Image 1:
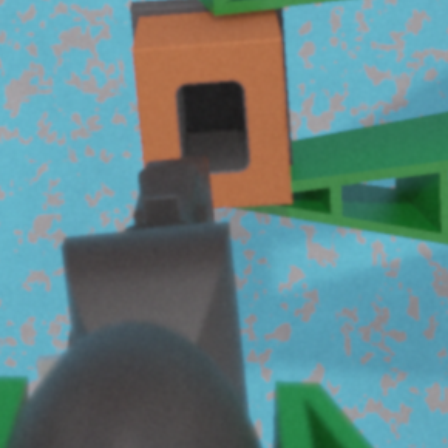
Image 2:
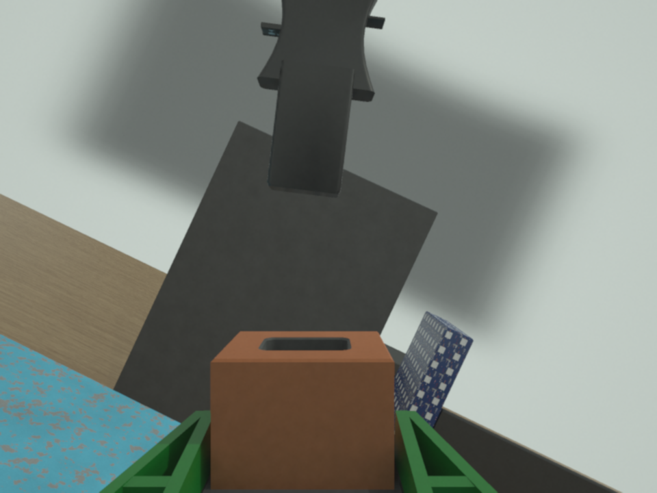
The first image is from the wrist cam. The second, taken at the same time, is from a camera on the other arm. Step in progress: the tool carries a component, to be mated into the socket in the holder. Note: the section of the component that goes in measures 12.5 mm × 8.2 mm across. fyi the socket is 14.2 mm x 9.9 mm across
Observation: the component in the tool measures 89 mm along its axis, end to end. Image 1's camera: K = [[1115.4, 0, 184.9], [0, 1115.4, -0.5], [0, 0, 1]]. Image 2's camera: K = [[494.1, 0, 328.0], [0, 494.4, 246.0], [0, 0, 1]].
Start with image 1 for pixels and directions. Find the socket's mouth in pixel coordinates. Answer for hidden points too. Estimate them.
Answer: (213, 128)
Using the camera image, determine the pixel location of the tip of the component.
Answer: (181, 203)
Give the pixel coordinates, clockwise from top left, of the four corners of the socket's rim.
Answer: (176, 86), (242, 81), (249, 169), (184, 174)
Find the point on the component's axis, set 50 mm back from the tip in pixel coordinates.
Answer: (161, 382)
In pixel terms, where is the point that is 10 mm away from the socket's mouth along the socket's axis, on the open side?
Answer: (213, 152)
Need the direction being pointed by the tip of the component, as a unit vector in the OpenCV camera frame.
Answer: [0.03, -0.12, 0.99]
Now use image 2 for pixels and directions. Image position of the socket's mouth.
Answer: (305, 343)
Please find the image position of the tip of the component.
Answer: (303, 192)
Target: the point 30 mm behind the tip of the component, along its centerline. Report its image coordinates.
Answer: (324, 20)
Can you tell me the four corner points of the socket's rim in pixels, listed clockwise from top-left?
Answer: (267, 337), (347, 337), (349, 350), (259, 350)
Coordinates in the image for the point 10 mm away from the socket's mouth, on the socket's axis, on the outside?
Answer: (305, 283)
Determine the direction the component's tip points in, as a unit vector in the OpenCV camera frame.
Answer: [-0.12, 0.99, 0.01]
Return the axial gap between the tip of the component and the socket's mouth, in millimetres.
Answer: 25.6 mm
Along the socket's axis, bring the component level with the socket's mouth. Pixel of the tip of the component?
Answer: (304, 338)
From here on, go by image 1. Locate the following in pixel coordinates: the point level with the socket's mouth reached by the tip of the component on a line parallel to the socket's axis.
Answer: (186, 133)
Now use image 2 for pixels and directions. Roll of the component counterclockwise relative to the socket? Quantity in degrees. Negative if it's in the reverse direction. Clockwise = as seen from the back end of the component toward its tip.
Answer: 1
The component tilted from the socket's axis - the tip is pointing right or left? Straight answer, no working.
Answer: Left
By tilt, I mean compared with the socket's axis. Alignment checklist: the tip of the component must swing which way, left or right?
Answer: right
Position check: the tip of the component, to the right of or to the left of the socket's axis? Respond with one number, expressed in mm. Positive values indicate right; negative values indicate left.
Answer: -0.3
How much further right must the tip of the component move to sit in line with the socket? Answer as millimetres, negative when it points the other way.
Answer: 0.3
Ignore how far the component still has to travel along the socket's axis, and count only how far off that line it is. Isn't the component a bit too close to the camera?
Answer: No
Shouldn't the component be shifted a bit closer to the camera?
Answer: Yes
